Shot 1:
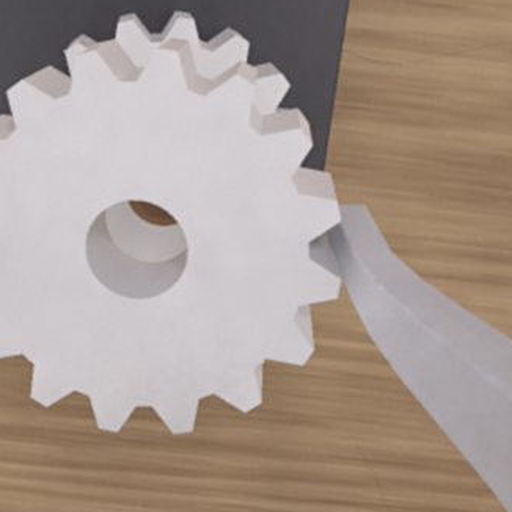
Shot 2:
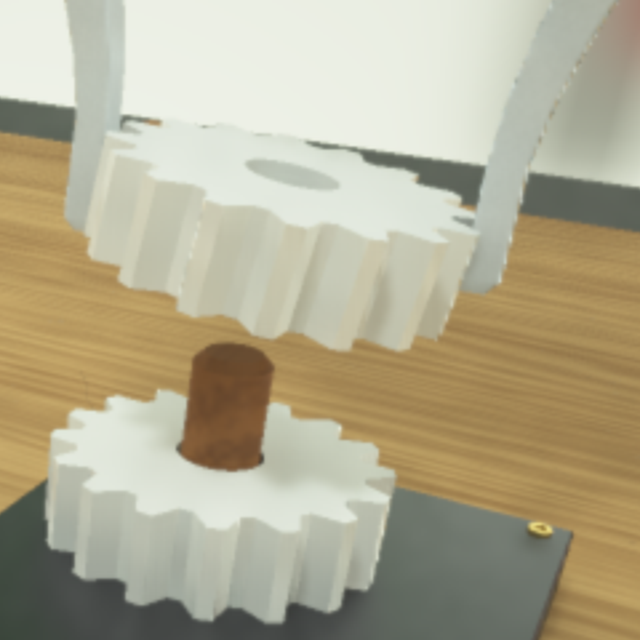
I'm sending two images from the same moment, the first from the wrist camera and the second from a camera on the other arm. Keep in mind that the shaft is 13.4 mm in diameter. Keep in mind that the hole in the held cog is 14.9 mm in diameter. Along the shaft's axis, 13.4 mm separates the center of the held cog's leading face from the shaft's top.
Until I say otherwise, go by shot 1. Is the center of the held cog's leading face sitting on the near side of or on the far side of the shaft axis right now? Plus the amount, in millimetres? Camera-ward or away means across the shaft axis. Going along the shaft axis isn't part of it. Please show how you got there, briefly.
Shot 1: leading end at [151, 217], shaft at [164, 192]
Shot 2: leading end at [262, 274], shaft at [235, 352]
Let g be the gap along the axis, d the offset away from shot 1's camera, and s the offset to the right in shot 1
s ≈ -2.4 mm
In shot 1 it looks 3.9 mm out along the axis: 0.27 g + 0.96 d + 0.03 s = 3.9
In shot 2 it looks 12.7 mm out along the axis: 0.95 g + 0.31 d + 0.05 s = 12.7
Solving: g = 13.4 mm, d = 0.4 mm
So: far side, 0.4 mm
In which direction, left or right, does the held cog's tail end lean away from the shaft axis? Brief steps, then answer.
Leading end at [151, 217]
10 mm back along its center line: [142, 237]
If it were straight, that would be at [151, 237]
The difference has a component of 9.3 px left
At about 6.68 px/mm, that's 9.3 / 6.68 = 1.4 mm
Its tail end leans asin(1.4 / 10) = 8° that way, so its leading end points right
So: left
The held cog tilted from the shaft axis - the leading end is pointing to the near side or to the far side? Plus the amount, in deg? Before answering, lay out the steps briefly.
Leading end at [151, 217]
10 mm back along its center line: [142, 237]
If it were straight, that would be at [151, 237]
The difference has a component of 0.8 px to the near side
At about 6.38 px/mm, that's 0.8 / 6.38 = 0.1 mm
Its tail end leans asin(0.1 / 10) = 1° that way, so its leading end points to the far side
So: far side, 1°
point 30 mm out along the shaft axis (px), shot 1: [168, 248]
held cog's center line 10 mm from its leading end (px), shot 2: [280, 213]
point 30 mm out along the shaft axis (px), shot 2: [262, 166]
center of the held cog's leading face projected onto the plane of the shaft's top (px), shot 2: [249, 354]
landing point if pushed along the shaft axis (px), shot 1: [150, 195]
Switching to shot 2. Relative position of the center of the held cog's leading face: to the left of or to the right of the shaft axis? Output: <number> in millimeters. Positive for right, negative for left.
2.4
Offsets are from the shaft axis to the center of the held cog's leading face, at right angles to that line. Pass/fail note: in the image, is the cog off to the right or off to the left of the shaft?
Off to the right
